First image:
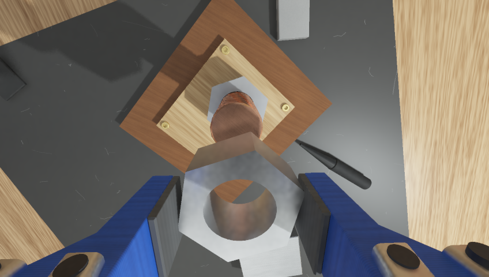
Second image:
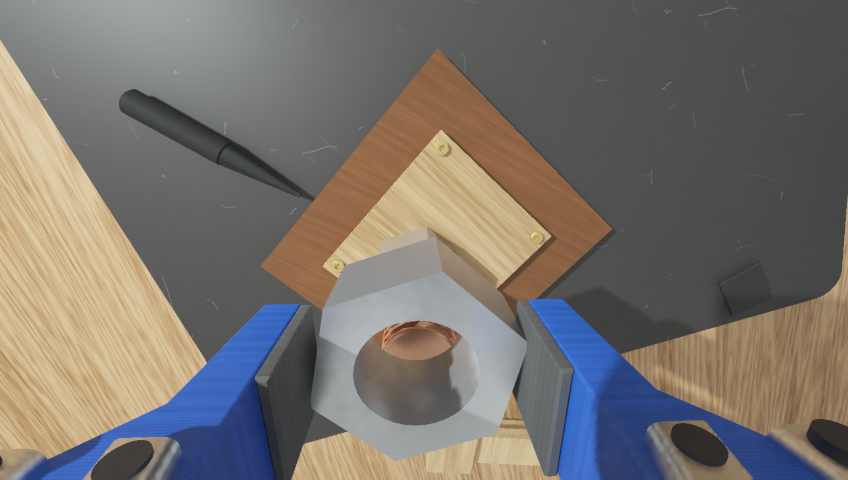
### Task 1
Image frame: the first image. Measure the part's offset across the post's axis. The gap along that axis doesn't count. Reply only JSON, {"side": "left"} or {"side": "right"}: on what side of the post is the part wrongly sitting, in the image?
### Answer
{"side": "right"}

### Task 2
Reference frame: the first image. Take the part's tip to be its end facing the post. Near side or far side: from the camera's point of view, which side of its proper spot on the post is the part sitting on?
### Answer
Far side
